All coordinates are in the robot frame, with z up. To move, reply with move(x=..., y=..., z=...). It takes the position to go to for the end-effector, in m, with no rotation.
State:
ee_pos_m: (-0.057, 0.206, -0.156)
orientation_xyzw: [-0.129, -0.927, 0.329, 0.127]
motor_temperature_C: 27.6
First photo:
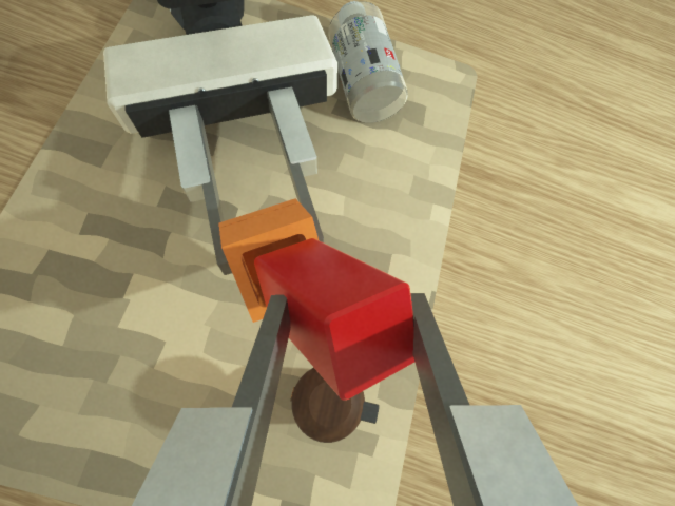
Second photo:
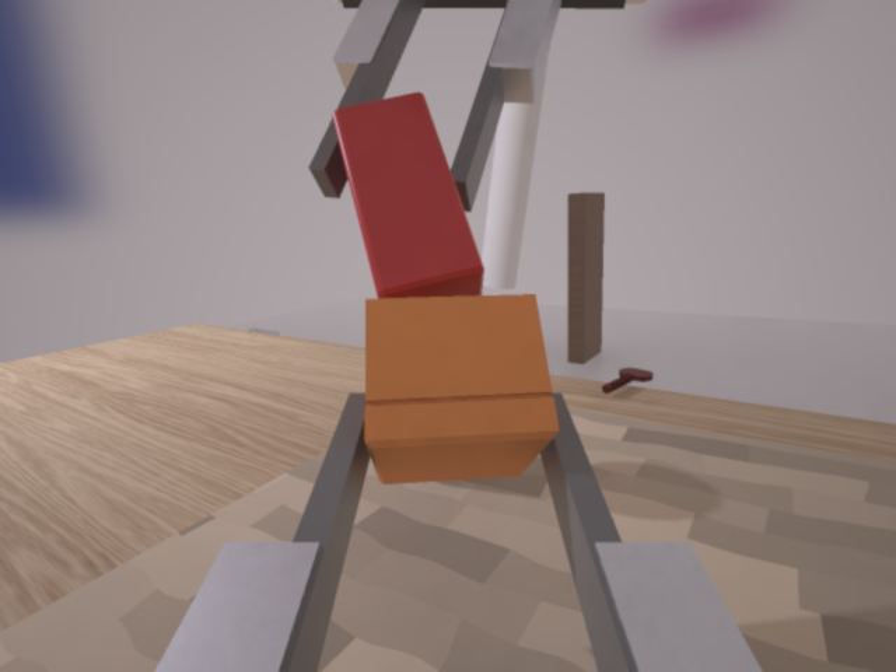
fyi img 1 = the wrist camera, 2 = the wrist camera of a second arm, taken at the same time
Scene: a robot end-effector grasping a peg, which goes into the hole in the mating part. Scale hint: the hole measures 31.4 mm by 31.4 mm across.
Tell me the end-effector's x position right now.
-0.057
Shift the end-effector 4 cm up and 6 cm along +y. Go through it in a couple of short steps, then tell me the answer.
Now at (-0.057, 0.206, -0.156)
Move by (0.000, 0.060, 0.040)
x: -0.057 + 0.000 = -0.057
y: 0.206 + 0.060 = 0.266
z: -0.156 + 0.040 = -0.116
Final answer: move(x=-0.057, y=0.266, z=-0.116)
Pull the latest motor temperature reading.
27.6 C
